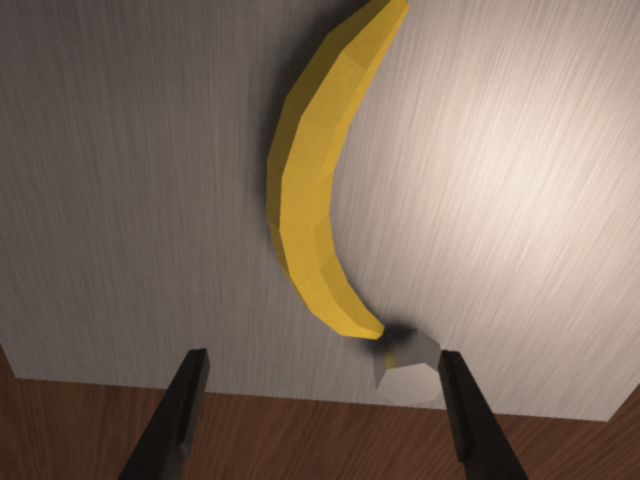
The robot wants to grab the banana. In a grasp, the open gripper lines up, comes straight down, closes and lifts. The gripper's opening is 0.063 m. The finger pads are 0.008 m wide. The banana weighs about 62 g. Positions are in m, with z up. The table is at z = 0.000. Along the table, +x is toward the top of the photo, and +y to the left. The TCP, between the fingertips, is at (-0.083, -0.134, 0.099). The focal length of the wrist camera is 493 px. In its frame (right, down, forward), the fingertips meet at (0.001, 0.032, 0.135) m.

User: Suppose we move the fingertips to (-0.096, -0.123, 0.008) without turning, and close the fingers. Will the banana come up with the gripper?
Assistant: Yes.

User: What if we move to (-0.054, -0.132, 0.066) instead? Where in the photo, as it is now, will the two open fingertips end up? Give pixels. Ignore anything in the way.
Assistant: (210, 204) and (426, 205)

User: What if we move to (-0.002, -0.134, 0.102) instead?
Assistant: (138, 62) and (514, 62)
